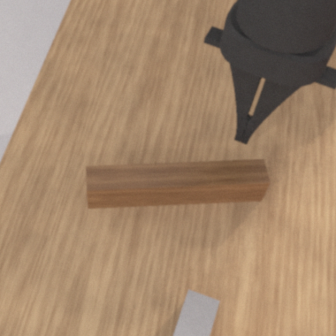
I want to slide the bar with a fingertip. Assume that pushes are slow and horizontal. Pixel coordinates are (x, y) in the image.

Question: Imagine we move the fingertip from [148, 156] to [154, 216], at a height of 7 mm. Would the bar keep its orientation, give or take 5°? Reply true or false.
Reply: false
